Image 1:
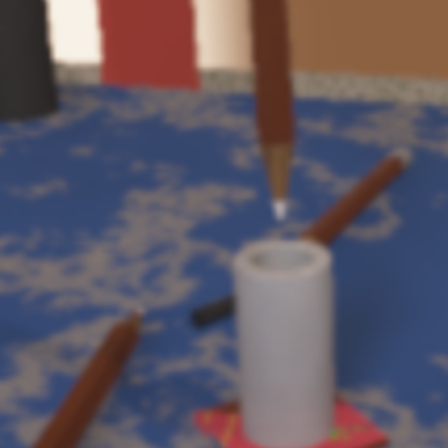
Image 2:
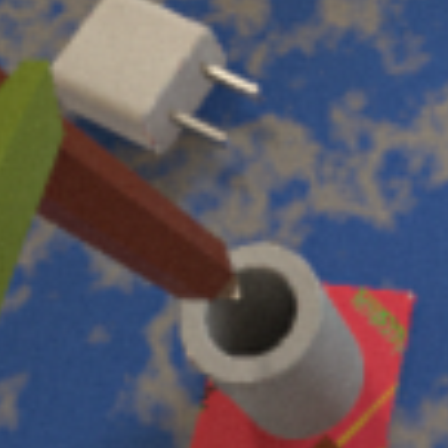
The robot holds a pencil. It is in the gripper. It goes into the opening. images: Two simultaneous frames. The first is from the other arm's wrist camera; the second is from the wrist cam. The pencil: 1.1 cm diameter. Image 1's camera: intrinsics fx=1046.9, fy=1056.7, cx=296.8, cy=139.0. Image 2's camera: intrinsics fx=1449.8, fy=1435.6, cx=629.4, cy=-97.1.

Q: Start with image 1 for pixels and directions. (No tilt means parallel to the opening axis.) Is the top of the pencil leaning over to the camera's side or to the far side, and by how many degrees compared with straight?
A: To the far side, 5.5 degrees.

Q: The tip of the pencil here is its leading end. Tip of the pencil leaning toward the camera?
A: Yes

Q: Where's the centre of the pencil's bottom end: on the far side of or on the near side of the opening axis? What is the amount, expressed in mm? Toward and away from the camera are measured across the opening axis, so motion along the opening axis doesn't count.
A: near side, 0.1 mm
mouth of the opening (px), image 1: (282, 257)
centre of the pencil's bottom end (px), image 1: (281, 219)
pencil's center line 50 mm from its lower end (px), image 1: (269, 24)
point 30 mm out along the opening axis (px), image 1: (278, 146)
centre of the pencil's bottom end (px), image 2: (237, 295)
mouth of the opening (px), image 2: (250, 312)
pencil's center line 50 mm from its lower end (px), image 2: (140, 228)
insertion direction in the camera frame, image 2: [0.00, 0.52, 0.85]
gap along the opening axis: 10.4 mm
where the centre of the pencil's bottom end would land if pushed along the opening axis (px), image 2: (250, 311)
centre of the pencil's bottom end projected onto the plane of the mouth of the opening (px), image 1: (282, 257)
